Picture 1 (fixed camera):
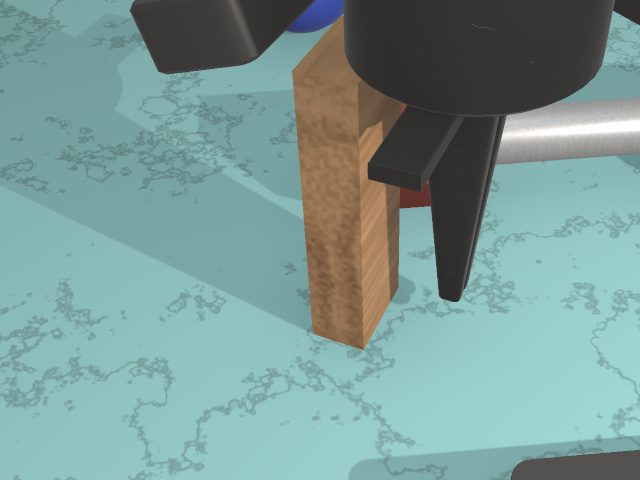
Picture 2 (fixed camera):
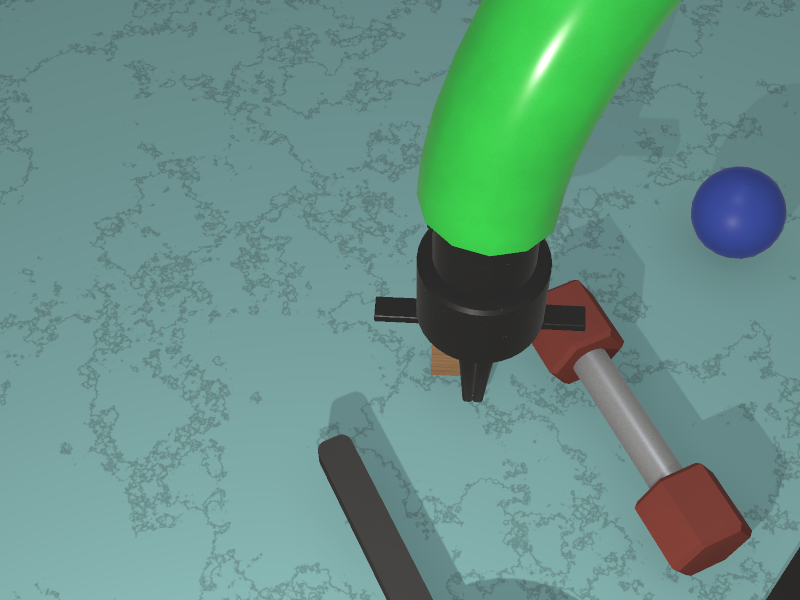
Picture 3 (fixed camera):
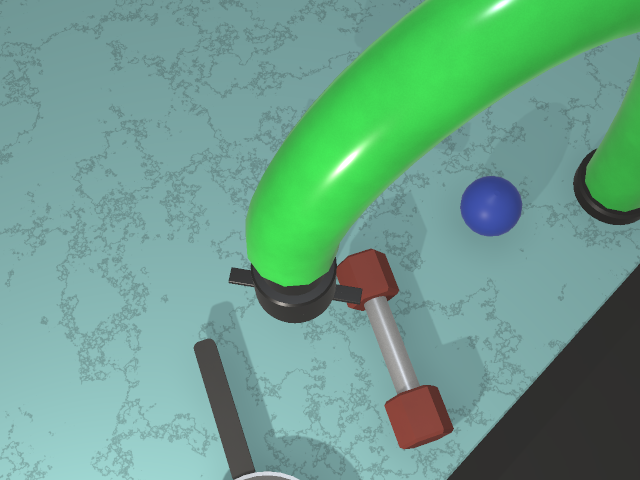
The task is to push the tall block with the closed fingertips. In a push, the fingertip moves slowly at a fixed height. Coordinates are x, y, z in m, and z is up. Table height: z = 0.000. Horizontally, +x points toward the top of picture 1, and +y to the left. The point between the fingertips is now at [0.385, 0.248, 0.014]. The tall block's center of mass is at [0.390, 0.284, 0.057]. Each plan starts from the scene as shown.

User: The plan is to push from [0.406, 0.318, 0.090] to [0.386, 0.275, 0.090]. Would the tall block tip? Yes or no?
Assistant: Yes

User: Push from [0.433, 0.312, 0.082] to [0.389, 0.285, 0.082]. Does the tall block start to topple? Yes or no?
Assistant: Yes
